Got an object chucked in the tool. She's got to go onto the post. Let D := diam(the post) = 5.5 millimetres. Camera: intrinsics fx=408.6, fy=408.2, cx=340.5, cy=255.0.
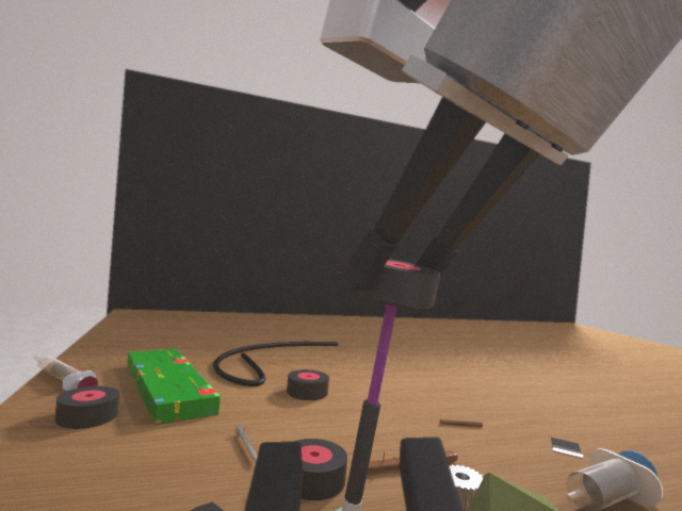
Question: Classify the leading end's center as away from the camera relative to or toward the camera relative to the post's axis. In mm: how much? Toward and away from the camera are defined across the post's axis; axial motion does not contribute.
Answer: Unclear from this view: probably between 9.0 mm toward and 3.0 mm away. I'd look again from closer, or from another side.
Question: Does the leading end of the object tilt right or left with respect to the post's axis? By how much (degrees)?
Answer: 0°
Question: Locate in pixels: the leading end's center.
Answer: (393, 297)
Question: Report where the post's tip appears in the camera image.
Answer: (391, 304)
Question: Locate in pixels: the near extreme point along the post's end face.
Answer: (391, 305)
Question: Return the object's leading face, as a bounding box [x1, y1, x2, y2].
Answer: [354, 286, 433, 309]
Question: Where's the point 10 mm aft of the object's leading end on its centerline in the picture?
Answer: (397, 277)
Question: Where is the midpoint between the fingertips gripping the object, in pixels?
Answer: (389, 282)
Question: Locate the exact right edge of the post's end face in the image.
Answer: (397, 305)
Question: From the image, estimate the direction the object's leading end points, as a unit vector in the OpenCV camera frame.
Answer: [-0.18, 0.98, 0.11]
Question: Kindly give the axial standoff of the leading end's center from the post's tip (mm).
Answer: 3.7
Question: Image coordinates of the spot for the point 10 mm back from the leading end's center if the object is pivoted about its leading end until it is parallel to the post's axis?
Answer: (397, 277)
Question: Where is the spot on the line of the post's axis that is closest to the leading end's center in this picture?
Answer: (393, 297)
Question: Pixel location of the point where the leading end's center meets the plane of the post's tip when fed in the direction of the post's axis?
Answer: (391, 304)
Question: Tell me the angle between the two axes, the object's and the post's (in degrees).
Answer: 0
